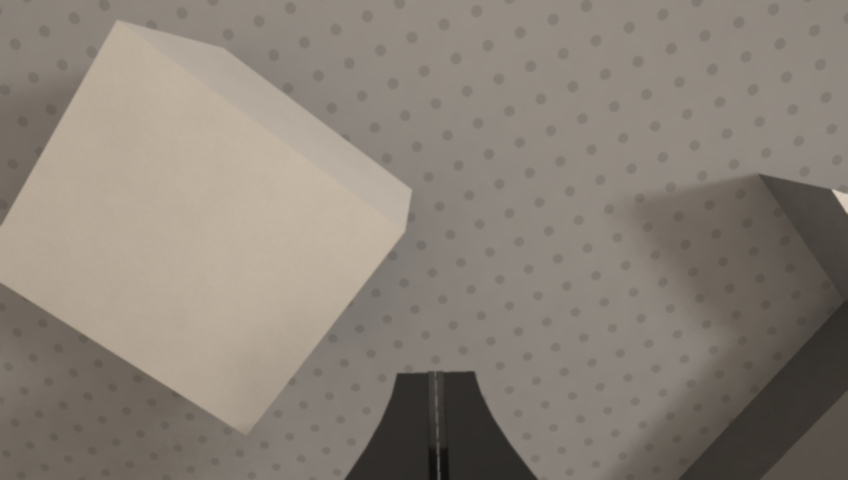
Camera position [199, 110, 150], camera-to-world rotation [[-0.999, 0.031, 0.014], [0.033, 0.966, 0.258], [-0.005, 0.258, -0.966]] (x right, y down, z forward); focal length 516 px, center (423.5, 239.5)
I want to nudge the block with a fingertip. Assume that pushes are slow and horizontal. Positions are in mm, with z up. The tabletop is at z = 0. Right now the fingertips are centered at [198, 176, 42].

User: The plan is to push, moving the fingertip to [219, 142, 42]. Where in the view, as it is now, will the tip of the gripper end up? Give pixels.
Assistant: [338, 254]

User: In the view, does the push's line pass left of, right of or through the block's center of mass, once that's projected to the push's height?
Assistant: Right of it

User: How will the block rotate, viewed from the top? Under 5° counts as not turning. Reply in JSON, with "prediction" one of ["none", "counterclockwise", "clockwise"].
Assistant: {"prediction": "counterclockwise"}

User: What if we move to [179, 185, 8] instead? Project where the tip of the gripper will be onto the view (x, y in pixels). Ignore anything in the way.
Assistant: [499, 355]

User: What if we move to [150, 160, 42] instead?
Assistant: [646, 324]

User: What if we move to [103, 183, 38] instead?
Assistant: [827, 397]

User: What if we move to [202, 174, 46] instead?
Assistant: [421, 394]

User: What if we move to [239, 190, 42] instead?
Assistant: [272, 447]
